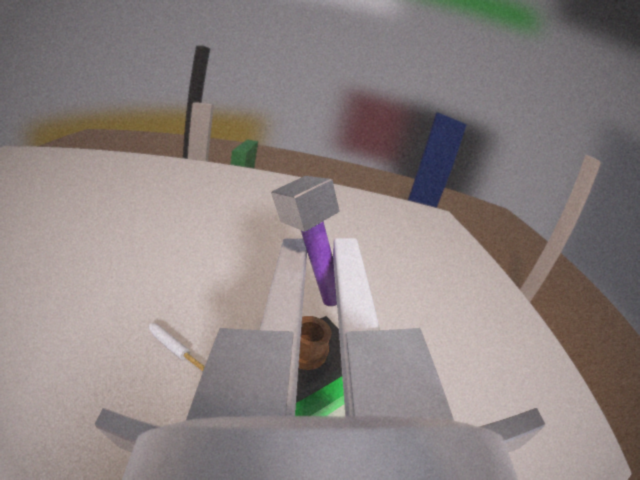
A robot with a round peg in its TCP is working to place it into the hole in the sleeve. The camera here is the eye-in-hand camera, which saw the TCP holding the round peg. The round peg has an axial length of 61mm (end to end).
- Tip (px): [332, 299]
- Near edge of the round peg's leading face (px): [331, 306]
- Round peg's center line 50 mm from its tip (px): [307, 209]
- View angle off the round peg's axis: 49°
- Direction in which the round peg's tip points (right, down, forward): [0.23, 0.85, 0.48]
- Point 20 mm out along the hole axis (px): [320, 302]
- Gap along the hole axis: 16 mm
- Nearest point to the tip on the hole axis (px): [318, 307]
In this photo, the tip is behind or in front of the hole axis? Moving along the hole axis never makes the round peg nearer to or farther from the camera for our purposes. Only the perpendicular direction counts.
Behind
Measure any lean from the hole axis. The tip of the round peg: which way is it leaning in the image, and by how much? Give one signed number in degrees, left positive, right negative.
-25°
